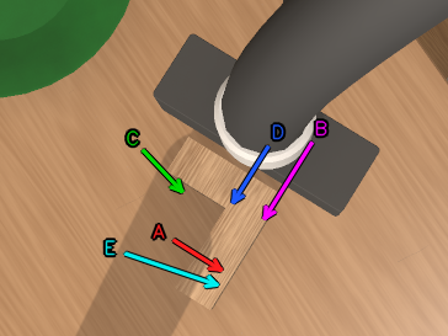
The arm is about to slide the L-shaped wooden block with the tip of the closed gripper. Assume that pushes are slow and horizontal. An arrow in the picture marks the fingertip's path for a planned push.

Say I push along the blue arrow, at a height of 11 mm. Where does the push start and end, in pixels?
From (267, 147) to (233, 201)

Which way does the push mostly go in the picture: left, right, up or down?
down

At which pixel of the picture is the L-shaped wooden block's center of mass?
(222, 218)

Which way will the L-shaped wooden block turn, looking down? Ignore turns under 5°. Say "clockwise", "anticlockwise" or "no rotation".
no rotation
